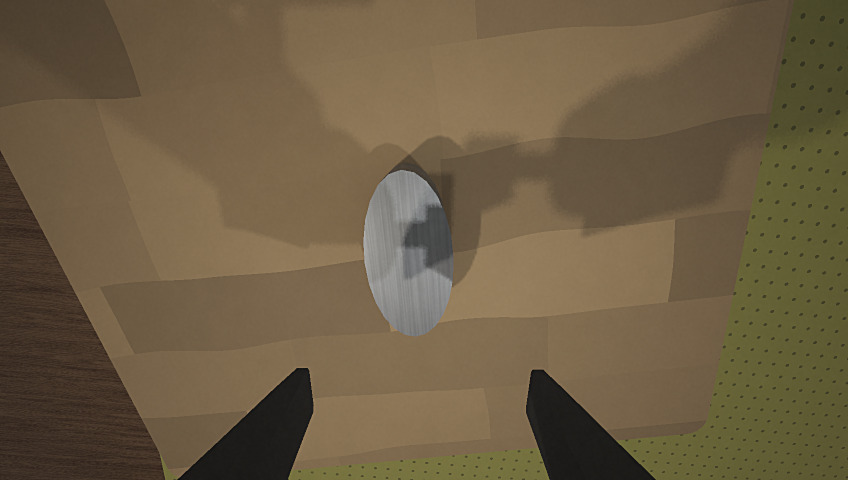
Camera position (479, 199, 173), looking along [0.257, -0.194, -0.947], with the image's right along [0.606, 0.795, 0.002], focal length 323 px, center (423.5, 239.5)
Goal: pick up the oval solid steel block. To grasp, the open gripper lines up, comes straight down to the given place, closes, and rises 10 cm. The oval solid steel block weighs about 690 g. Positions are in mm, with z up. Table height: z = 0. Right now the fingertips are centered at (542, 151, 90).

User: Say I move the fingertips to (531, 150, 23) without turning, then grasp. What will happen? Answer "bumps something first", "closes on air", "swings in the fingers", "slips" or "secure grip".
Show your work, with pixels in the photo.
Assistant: Open fingertips: (339, 276) and (476, 277)
Their height above the table: 23 mm
Way in: clear.
The fingers overlap it by 10 mm from their tips.
Width at the pads: 40 mm
Once gripped, the pads press on it head-on.
Weight: about 690 g
Center of mass: (410, 248), 13 mm horizontally from the middle of where it's gripped
The pads can hold that.
Answer: secure grip

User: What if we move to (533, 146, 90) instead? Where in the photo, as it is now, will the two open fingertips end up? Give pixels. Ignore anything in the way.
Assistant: (281, 377) and (501, 378)
